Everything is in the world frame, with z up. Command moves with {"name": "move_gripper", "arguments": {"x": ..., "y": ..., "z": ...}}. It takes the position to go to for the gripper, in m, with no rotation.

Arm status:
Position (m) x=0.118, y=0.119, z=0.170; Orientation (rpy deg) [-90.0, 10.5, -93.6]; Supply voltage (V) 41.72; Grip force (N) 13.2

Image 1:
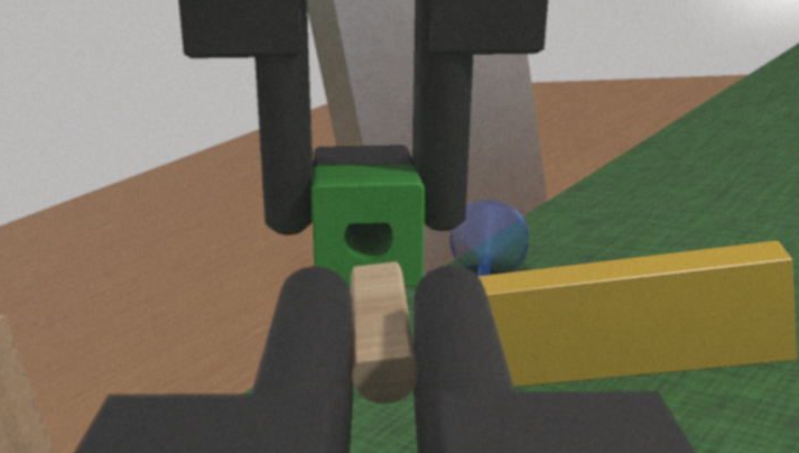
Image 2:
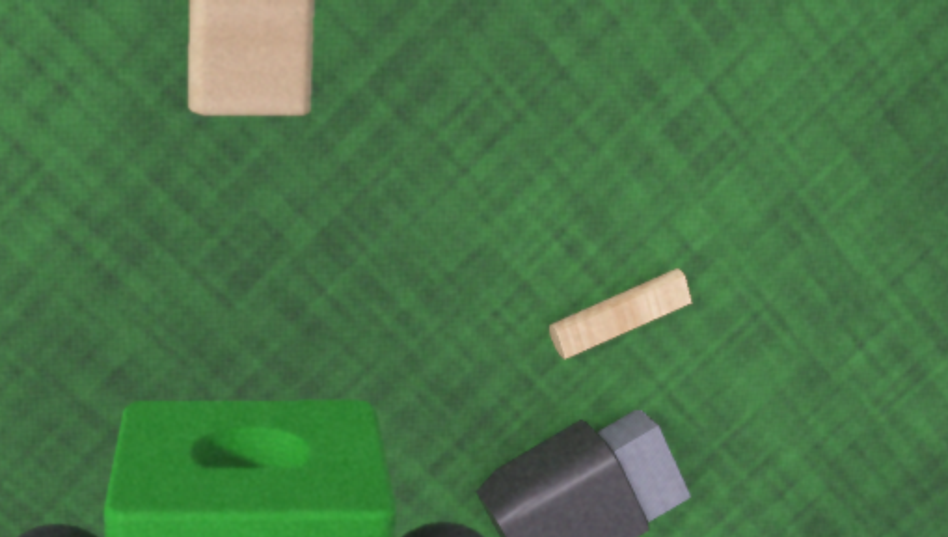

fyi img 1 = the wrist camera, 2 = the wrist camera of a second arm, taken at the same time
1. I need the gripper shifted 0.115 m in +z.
{"name": "move_gripper", "arguments": {"x": 0.118, "y": 0.119, "z": 0.285}}

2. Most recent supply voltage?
41.72 V
